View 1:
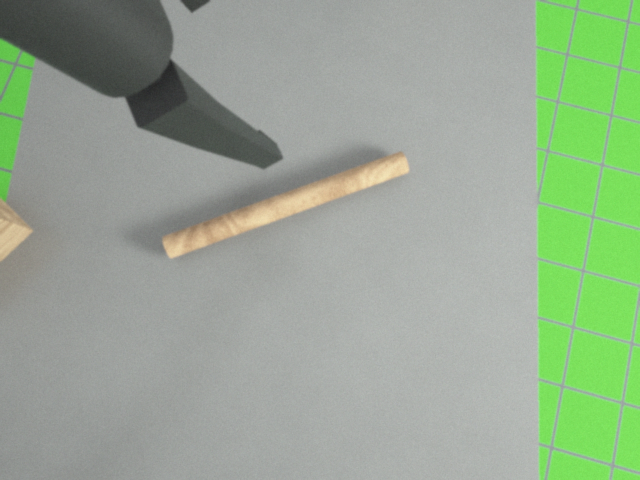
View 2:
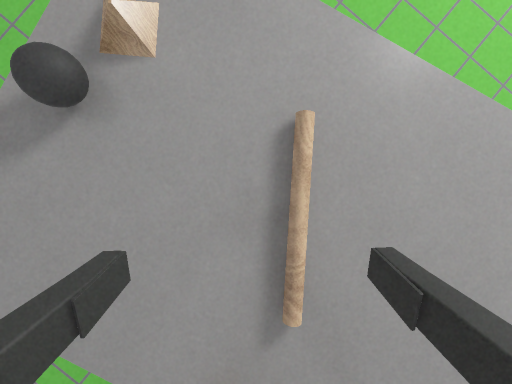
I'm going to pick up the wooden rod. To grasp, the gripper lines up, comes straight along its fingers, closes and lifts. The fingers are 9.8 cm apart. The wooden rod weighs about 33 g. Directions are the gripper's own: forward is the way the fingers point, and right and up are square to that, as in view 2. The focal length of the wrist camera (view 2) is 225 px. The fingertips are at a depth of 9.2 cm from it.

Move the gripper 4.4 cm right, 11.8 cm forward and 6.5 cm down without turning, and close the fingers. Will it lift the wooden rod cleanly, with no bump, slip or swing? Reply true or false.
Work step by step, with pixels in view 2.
Open fingertips: (245, 254) and (343, 253)
Their height above the table: 0.6 cm
Way in: clear.
The fingers overlap it by 1.5 cm from their tips.
Width at the pads: 1.9 cm
Once gripped, the pads press on it head-on.
Weight: about 33 g
Center of mass: (298, 217)
The pads can hold that.
Answer: true
